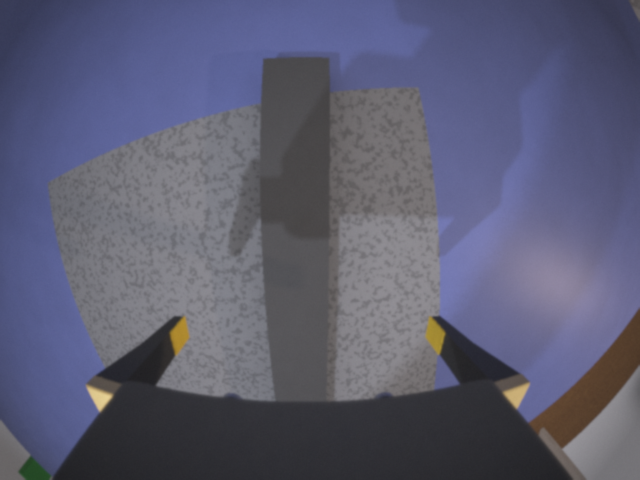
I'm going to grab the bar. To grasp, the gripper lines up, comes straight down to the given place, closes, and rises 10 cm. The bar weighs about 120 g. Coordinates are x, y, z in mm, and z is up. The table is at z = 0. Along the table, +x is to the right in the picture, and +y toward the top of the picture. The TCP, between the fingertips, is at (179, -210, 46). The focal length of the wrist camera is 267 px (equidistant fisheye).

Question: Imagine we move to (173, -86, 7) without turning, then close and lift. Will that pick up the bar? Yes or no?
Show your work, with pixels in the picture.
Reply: Open fingertips: (197, 78) and (395, 77)
Their height above the table: 7 mm
Way in: clear.
The fingers overlap it by 10 mm from their tips.
Width at the pads: 33 mm
Once gripped, the pads press on it head-on.
Weight: about 120 g
Center of mass: (297, 291), 122 mm horizontally from the middle of where it's gripped
The pads can hold that.
Answer: Yes
